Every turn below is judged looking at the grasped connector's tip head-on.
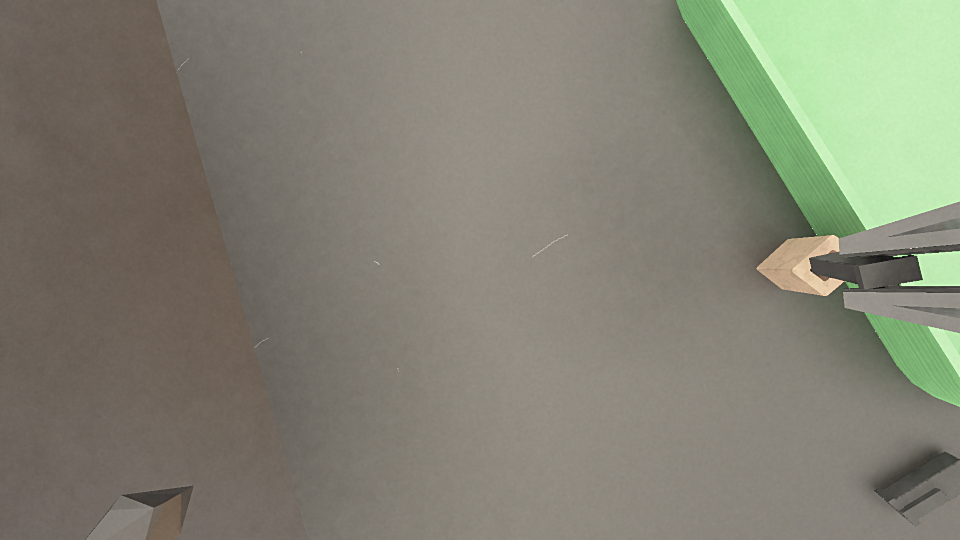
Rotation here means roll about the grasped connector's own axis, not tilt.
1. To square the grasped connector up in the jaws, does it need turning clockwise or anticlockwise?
Anticlockwise
